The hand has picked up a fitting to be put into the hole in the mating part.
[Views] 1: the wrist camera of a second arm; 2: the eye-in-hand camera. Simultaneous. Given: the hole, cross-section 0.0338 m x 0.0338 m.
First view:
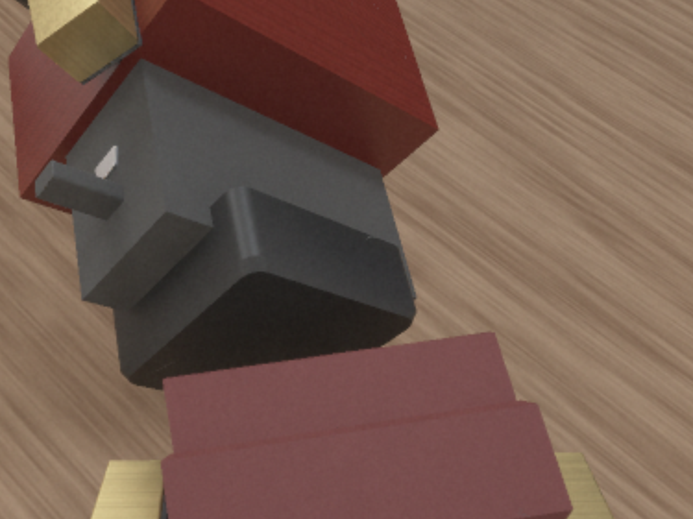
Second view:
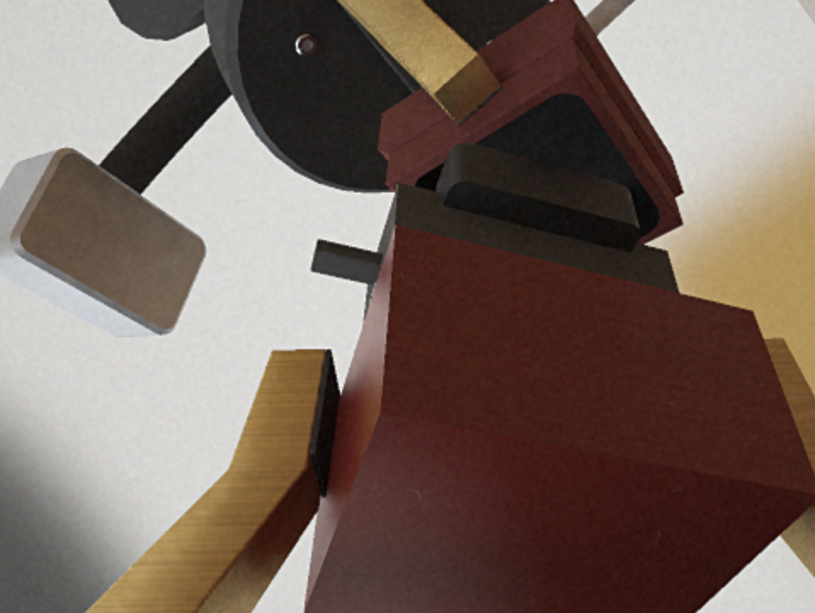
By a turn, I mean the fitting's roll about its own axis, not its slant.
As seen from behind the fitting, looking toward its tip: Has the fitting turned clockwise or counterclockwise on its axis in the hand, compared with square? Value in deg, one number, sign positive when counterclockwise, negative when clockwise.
-19
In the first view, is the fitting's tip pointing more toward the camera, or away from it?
Toward
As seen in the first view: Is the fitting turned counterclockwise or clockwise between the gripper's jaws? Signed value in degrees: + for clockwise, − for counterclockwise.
-19
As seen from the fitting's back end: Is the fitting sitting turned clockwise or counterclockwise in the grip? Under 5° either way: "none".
Clockwise
